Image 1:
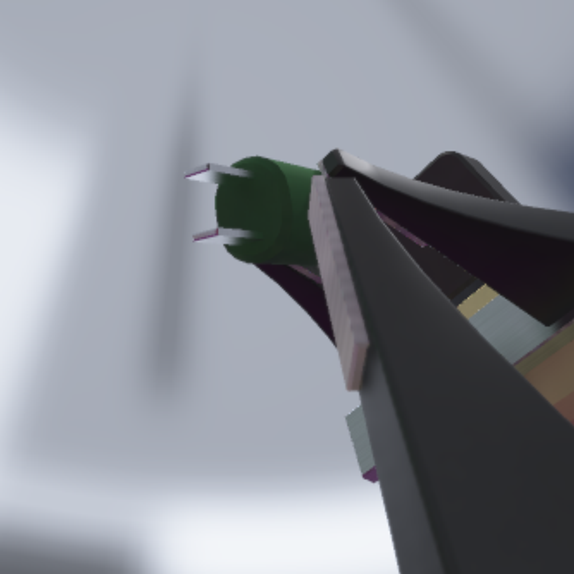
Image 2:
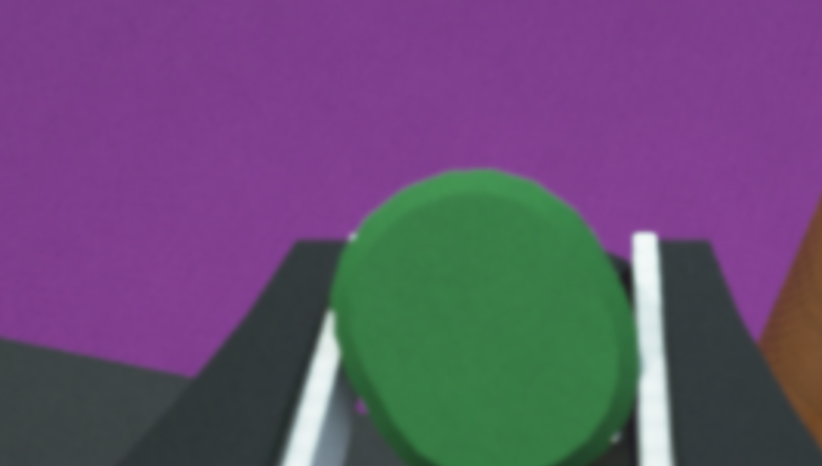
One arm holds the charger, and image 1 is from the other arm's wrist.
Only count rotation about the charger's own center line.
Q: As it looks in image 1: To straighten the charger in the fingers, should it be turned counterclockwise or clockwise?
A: Counterclockwise
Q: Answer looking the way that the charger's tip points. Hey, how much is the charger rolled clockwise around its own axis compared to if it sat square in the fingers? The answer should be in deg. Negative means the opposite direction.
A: -29
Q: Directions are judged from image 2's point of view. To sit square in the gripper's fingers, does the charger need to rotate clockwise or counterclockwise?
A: Clockwise
